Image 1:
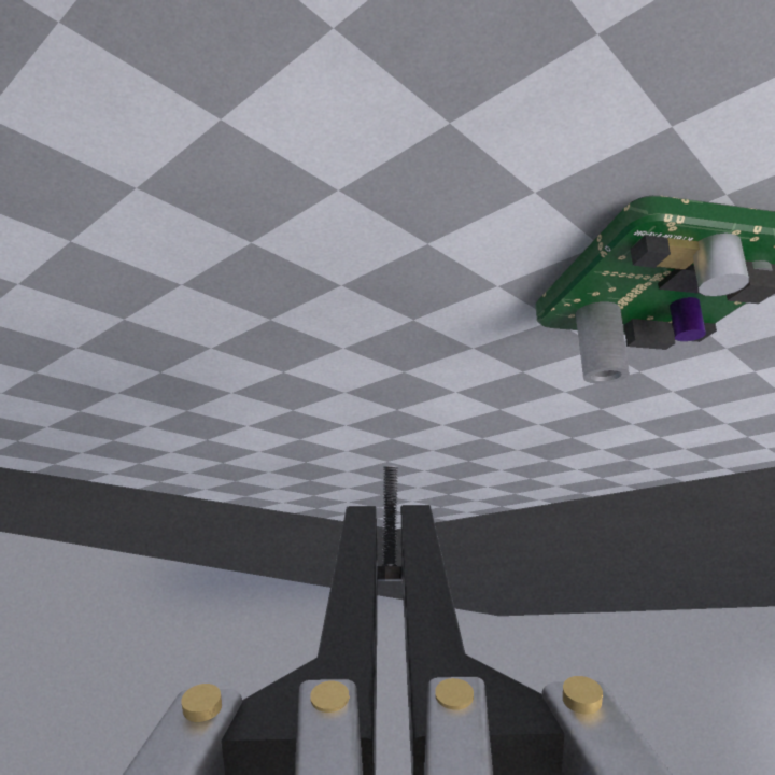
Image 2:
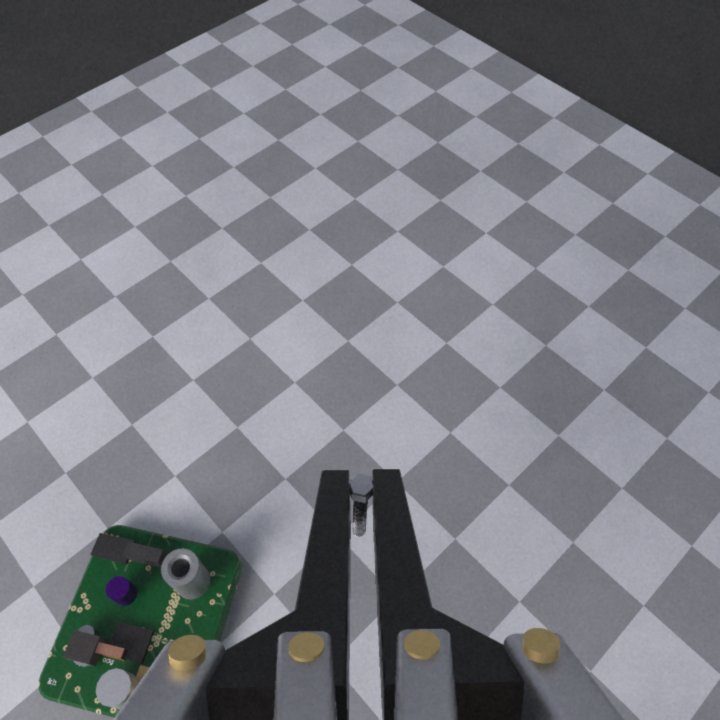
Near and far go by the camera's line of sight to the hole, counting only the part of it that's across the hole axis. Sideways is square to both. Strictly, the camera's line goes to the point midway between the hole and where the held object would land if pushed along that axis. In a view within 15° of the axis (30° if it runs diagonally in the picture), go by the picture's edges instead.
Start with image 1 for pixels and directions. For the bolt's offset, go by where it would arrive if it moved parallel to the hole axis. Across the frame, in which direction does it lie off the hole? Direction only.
left
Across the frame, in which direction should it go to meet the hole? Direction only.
right
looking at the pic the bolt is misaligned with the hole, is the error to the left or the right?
to the left
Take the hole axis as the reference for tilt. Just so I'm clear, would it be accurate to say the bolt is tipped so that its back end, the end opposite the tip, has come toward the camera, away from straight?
No
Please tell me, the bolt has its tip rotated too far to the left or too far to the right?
Too far to the right.
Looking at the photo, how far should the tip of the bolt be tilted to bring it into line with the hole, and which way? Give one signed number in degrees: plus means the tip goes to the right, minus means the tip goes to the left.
-3.0°
